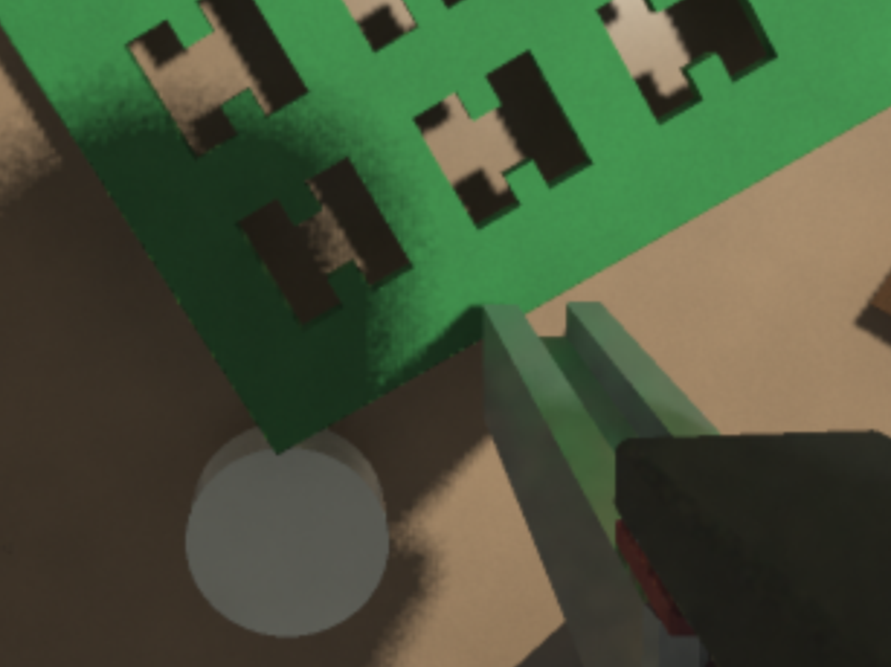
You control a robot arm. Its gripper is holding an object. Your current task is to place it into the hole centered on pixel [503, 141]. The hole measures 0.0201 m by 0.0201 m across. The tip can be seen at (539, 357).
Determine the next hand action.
Turn the object 29° anticlockwise, as seen from its tail end. Shift the object 6 mm to the left and 33 mm toward the top of the picture. Then push it straight in.

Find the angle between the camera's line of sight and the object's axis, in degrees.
20

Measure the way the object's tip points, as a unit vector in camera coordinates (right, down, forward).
[-0.01, -0.20, 0.98]

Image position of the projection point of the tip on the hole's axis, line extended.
(507, 144)

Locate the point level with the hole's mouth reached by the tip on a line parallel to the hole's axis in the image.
(535, 350)
